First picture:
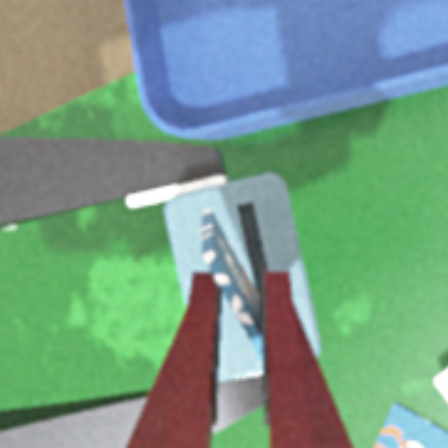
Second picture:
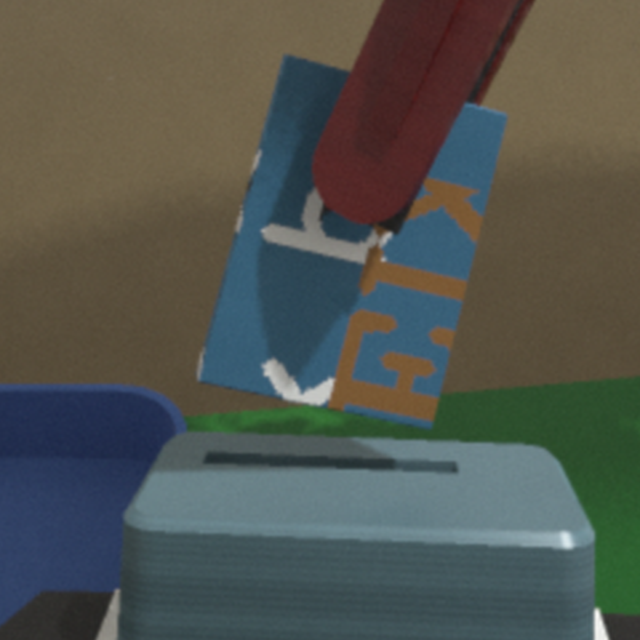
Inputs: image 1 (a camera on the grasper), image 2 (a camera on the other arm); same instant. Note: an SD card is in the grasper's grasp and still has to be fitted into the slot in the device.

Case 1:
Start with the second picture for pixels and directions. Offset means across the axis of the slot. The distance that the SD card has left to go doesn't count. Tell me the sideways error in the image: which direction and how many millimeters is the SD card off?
Left, 2 mm
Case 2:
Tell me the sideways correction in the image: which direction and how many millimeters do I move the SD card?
Right, 2 mm
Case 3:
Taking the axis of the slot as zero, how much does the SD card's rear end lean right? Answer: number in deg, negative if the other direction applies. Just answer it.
13
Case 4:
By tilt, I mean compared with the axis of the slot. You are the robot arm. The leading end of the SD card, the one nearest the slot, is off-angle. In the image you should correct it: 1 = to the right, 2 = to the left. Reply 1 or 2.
1
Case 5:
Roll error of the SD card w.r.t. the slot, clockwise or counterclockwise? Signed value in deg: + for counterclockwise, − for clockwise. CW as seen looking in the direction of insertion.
16
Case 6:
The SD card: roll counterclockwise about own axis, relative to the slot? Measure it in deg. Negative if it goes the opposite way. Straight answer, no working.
16
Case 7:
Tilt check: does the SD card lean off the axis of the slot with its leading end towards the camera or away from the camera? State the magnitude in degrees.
Away, 1 degree
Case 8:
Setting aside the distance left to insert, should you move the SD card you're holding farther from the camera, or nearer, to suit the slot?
Farther
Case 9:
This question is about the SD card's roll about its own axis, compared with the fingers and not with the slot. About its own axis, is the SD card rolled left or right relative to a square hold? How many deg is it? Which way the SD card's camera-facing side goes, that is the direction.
Right, 28 degrees
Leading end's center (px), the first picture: (234,260)
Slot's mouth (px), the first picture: (257,261)
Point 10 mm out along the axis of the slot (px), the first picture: (258,263)
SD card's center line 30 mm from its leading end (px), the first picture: (240,307)
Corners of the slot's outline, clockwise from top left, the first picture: (236,205), (253,201), (278,317), (262,320)
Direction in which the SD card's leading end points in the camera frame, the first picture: [-0.05, -0.25, 0.97]
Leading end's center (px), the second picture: (314,403)
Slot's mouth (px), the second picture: (330,462)
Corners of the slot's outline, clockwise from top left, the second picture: (207,451), (456,461), (459,473), (202,463)
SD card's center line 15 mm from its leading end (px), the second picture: (354,250)
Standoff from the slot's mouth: 0.7 cm
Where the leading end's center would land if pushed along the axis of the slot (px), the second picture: (312,477)
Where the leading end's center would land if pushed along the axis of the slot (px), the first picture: (234,258)
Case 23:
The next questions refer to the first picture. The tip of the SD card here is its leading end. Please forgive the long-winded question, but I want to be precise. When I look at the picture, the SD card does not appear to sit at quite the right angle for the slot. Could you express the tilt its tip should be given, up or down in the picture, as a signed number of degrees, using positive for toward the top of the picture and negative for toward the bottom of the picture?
-13°
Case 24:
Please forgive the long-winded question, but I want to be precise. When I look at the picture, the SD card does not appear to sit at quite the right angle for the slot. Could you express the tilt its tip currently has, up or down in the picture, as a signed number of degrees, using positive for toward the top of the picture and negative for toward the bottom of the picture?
+13°
